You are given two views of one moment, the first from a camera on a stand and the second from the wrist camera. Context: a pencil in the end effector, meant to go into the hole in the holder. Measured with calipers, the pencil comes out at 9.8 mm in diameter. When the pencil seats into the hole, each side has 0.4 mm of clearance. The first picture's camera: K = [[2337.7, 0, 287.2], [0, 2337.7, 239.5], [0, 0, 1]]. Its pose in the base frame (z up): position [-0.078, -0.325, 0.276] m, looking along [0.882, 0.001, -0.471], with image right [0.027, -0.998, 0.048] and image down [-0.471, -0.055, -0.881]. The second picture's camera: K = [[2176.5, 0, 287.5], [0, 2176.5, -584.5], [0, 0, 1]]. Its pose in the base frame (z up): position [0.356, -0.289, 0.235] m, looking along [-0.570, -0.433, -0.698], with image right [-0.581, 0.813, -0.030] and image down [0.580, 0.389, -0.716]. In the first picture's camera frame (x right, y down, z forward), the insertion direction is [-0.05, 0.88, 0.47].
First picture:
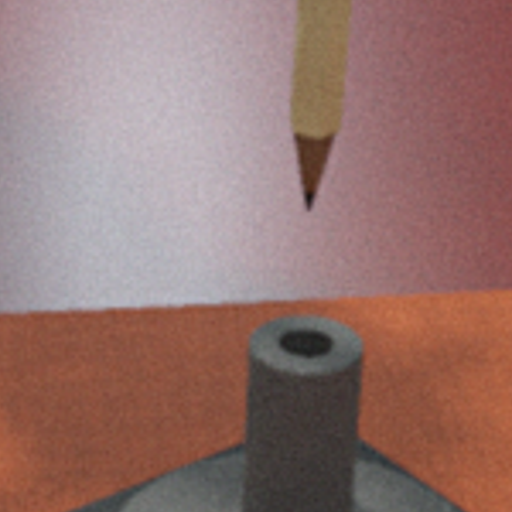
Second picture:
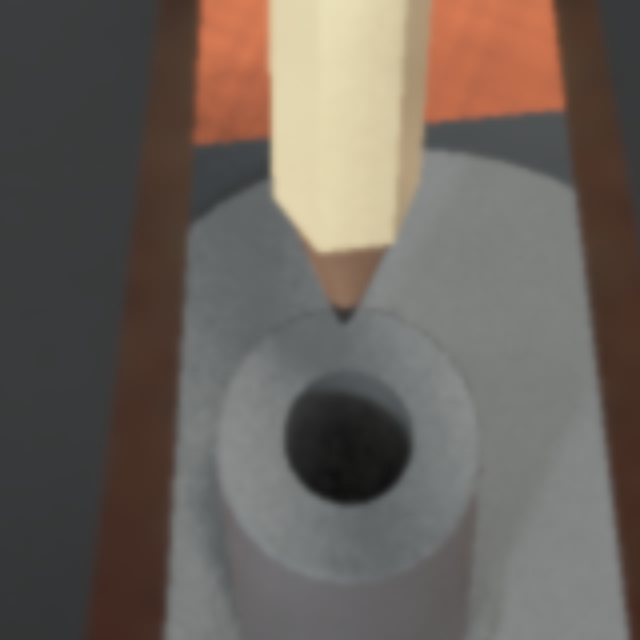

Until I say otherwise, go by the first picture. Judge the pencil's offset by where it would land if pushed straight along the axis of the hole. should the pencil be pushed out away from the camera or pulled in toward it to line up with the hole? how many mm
pulled in toward the camera, 1.7 mm
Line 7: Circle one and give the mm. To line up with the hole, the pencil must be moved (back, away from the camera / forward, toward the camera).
Forward, toward the camera, 1.7 mm
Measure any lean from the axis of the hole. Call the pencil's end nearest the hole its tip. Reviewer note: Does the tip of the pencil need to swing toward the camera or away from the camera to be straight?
The tip needs to swing 4° toward the camera.
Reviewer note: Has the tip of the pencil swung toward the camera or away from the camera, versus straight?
The tip has swung 4° away from the camera.
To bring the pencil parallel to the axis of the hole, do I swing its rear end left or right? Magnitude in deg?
1° left
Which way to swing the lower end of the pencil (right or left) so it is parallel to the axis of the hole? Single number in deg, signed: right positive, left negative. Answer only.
+1
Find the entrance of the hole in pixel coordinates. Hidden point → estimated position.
(306, 343)
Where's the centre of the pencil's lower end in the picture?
(308, 209)
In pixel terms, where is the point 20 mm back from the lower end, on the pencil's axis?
(315, 113)
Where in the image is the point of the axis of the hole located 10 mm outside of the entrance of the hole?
(309, 296)
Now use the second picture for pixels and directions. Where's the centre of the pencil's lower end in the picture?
(344, 317)
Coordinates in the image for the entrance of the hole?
(348, 436)
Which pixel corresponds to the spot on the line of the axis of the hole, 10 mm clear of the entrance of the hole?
(347, 386)
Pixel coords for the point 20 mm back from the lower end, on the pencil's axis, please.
(347, 169)
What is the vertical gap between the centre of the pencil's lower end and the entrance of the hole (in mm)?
27.4
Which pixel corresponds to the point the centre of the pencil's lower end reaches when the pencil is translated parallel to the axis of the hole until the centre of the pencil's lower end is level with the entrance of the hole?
(348, 462)
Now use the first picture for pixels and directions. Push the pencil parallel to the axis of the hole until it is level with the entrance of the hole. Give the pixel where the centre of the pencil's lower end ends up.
(300, 338)
